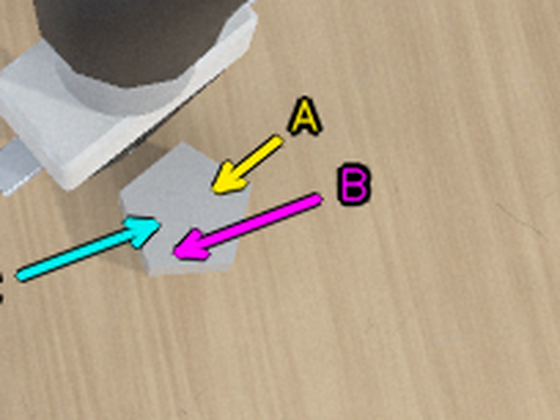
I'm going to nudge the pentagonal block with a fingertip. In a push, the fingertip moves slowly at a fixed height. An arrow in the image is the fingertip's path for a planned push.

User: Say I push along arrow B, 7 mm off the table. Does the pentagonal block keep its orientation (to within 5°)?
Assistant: No.
